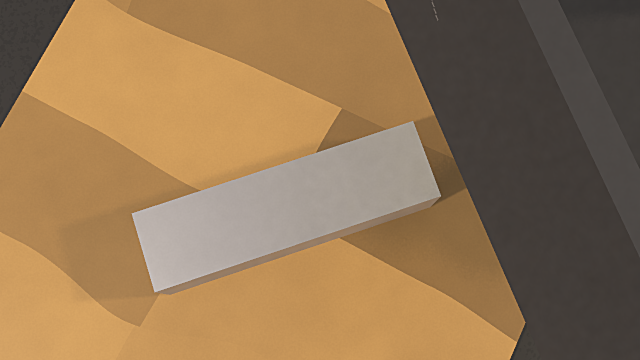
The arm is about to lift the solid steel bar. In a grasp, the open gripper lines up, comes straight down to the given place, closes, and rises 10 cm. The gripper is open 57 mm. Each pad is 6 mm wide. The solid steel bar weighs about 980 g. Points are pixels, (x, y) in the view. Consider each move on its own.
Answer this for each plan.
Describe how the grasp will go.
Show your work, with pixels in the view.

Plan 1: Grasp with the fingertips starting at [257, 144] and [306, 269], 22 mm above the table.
Way in: clear.
The fingers overlap it by 9 mm from their tips.
Width at the pads: 33 mm
Once gripped, the pads press on it head-on.
Weight: about 980 g
Center of mass: [288, 210], 2 mm horizontally from the middle of where it's gripped
The pads can hold that.
Answer: It's held firmly, and lifts cleanly.

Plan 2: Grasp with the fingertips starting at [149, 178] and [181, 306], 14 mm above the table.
Way in: clear.
The fingers overlap it by 17 mm from their tips.
Width at the pads: 33 mm
Once gripped, the pads press on it head-on.
Weight: about 980 g
Center of mass: [288, 210], 54 mm horizontally from the middle of where it's gripped
That's more twist than the pads can resist.
Answer: It swings in the fingers, since they grip too far from its center of mass.

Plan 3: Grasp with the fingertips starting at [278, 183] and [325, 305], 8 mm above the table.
Way in: a finger hits the solid steel bar at [267, 169].
Answer: A finger hits the solid steel bar on the way in.
